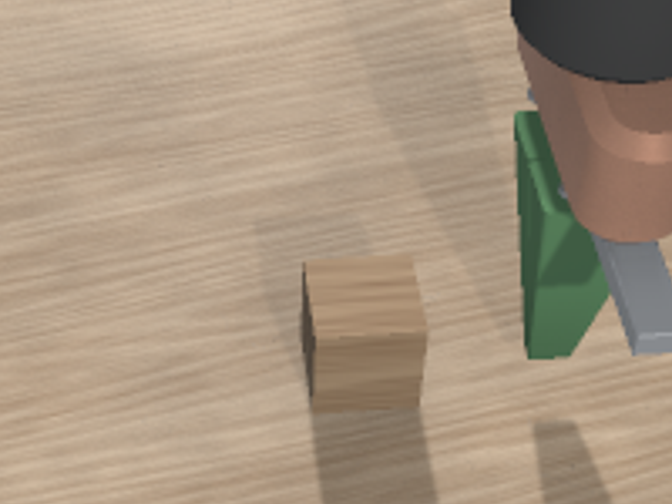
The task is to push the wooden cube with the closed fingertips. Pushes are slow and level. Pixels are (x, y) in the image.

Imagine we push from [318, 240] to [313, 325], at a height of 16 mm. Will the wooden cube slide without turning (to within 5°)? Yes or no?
No

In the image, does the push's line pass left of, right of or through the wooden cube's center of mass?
Left of it

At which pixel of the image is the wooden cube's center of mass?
[361, 334]

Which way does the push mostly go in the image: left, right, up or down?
down
